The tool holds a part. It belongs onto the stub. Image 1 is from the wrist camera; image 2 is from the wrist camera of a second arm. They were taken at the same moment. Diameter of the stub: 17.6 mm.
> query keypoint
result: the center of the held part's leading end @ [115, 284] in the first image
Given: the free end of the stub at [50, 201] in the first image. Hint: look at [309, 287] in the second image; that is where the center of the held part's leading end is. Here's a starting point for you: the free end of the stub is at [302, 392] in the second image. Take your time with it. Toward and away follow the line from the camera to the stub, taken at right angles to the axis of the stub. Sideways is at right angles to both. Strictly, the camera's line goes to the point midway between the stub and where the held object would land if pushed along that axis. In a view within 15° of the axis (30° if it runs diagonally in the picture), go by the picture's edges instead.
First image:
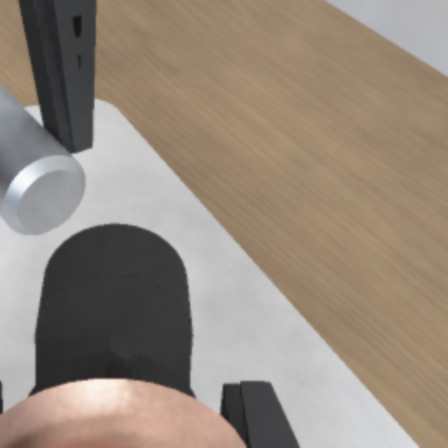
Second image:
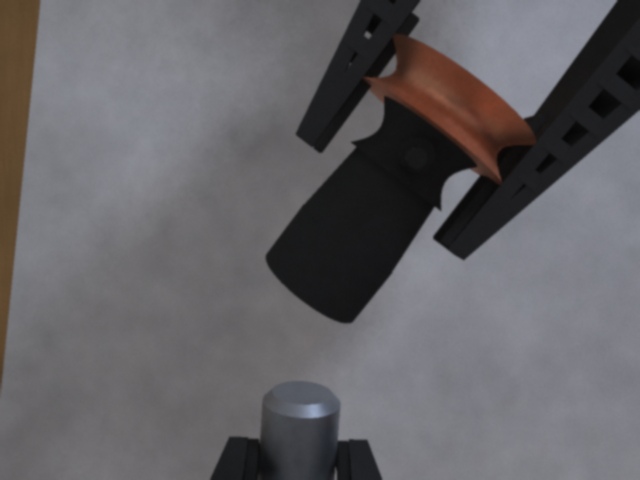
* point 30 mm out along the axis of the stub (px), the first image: [137, 298]
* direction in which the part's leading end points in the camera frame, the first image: [-0.03, -0.38, 0.92]
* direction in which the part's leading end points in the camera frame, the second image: [-0.60, 0.78, 0.17]
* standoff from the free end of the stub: 2.34 cm
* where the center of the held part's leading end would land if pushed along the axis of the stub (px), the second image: [302, 388]
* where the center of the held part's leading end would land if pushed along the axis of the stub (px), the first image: [50, 210]
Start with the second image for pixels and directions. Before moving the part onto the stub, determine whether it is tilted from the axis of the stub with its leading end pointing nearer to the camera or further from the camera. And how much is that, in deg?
6.1° further
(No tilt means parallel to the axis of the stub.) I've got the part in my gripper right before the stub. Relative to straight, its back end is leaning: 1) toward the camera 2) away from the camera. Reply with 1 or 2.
1
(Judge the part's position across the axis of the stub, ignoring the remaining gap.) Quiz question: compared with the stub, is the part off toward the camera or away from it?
Away from it
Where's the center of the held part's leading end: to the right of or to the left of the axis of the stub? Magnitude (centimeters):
0.01 cm left
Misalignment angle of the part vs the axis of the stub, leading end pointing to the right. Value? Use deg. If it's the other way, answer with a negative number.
-32.6
